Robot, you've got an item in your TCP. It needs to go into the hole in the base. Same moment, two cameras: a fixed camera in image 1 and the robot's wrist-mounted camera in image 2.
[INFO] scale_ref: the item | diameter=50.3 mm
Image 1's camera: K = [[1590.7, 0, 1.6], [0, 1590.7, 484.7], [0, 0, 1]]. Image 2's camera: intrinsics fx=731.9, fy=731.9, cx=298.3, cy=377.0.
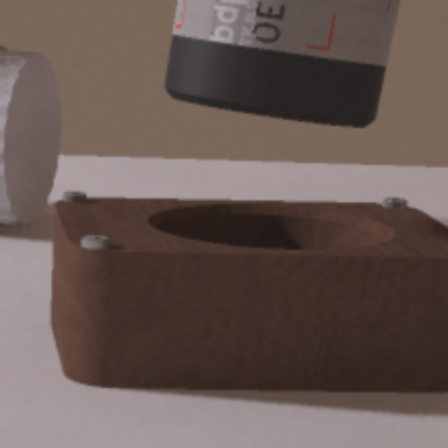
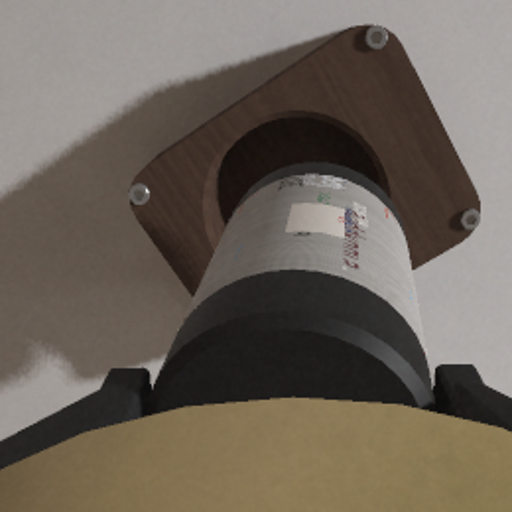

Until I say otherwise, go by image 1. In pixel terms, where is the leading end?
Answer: (267, 111)
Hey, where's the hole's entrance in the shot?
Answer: (269, 225)
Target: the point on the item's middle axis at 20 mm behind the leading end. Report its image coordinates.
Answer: (283, 24)
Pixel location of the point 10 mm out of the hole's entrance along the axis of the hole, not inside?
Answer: (273, 183)
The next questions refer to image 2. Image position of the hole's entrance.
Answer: (297, 210)
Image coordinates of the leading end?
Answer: (315, 250)
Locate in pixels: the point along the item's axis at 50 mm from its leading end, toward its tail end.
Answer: (305, 331)
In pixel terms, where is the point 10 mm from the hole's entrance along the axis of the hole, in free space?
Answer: (297, 217)
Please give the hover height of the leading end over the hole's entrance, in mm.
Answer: 25.6 mm
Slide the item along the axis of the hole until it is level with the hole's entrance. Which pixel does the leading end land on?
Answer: (313, 229)
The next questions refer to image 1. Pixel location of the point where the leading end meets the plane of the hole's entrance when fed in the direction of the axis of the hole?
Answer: (258, 219)
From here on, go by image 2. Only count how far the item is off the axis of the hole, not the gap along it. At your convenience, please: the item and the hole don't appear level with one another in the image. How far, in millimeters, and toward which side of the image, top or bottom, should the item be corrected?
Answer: Toward the top, 5.9 mm
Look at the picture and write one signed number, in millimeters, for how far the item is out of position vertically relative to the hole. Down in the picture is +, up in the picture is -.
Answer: +5.9 mm
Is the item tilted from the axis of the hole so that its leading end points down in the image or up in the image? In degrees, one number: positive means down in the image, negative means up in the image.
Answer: -5
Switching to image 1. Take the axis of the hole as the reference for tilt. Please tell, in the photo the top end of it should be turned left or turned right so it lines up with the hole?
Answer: left
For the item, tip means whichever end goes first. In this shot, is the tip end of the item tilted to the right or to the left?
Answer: It's tilted to the left.
